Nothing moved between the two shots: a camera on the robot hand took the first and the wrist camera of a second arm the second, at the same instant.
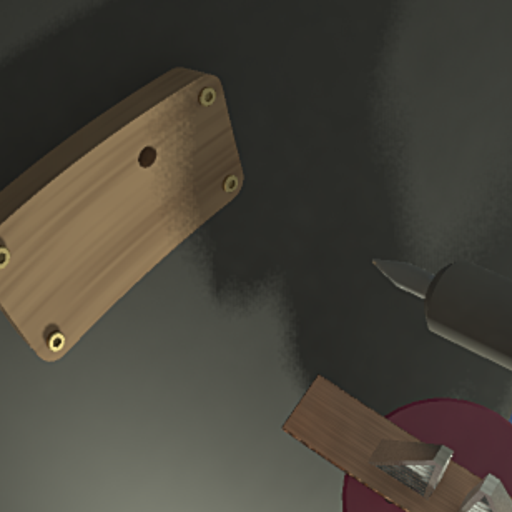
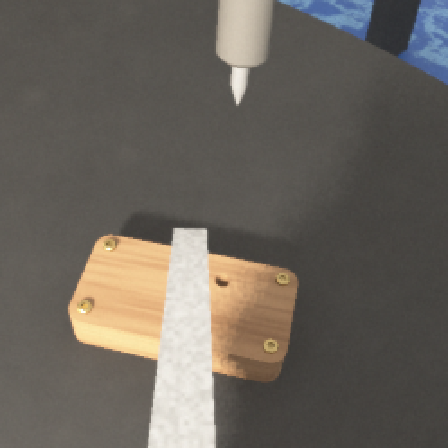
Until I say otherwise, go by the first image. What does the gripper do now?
Move the grasped part 1 mm up in the image and 1 mm farther from the camera. Then guide it straight in.
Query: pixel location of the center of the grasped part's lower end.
(373, 260)
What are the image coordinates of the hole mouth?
(147, 156)
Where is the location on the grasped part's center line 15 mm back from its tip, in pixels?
(445, 294)
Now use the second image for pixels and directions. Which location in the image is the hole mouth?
(222, 280)
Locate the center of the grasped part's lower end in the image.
(237, 104)
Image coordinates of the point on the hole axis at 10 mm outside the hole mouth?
(224, 262)
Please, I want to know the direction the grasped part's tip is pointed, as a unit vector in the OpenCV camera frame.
[-0.02, 0.57, 0.82]
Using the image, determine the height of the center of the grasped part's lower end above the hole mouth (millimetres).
74
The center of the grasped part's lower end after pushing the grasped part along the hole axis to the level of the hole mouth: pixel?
(219, 278)
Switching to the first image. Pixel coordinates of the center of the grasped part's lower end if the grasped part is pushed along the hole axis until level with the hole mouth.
(143, 157)
